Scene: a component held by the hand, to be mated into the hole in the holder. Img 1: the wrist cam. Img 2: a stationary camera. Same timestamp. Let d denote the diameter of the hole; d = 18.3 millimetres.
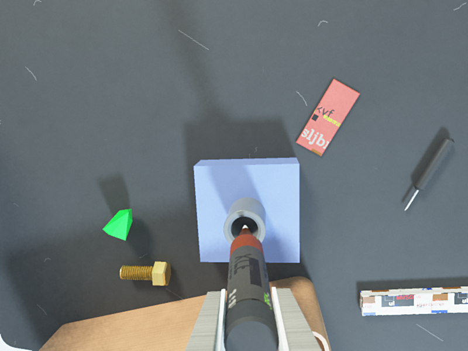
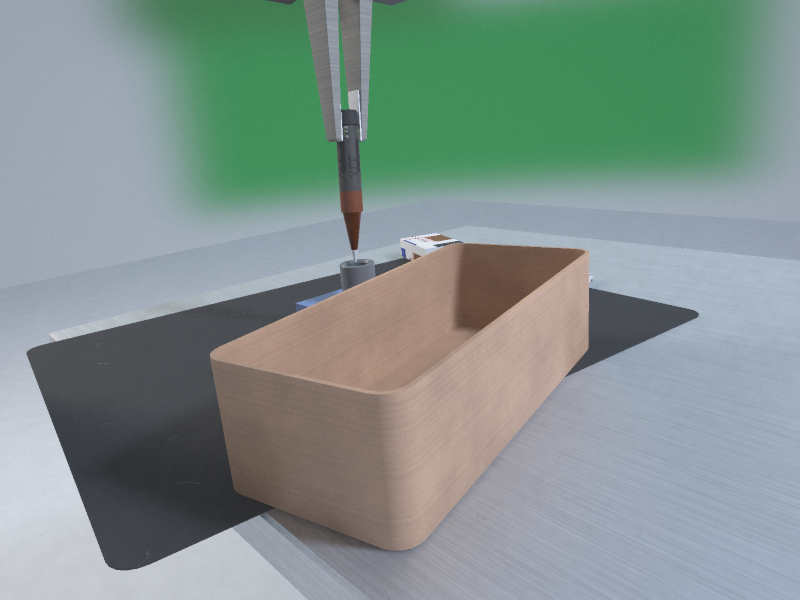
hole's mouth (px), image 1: (244, 230)
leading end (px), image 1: (245, 226)
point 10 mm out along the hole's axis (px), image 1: (243, 236)
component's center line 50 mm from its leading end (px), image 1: (246, 257)
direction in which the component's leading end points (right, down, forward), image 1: [0.02, -0.16, 0.99]
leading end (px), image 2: (355, 262)
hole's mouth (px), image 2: (356, 262)
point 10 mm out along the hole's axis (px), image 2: (355, 250)
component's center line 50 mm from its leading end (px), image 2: (351, 199)
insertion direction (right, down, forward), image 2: [0.08, 0.95, 0.29]
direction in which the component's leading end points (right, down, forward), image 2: [0.05, 0.98, 0.19]
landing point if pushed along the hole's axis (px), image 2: (355, 262)
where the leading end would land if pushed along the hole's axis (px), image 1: (245, 226)
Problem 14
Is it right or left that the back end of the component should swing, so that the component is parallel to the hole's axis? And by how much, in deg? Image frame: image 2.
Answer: left, 2°
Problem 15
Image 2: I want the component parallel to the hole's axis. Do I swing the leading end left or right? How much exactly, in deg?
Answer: right, 2°
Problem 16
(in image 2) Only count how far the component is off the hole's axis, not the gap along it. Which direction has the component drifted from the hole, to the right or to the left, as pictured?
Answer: It has drifted to the left.
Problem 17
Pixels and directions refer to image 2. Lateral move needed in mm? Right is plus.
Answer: 1 mm
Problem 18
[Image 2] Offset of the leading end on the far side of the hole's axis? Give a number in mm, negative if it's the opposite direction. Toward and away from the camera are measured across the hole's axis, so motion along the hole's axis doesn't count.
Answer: 3
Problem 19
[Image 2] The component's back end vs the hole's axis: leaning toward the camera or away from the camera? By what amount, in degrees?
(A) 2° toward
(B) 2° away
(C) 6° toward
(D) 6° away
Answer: D
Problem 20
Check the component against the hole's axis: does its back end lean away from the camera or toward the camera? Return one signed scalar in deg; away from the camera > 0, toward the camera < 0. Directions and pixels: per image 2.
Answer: 6
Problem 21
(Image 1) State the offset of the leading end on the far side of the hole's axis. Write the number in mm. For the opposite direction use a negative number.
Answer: -3
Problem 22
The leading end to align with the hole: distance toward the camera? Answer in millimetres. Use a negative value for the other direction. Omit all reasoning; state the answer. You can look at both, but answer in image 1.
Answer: -3
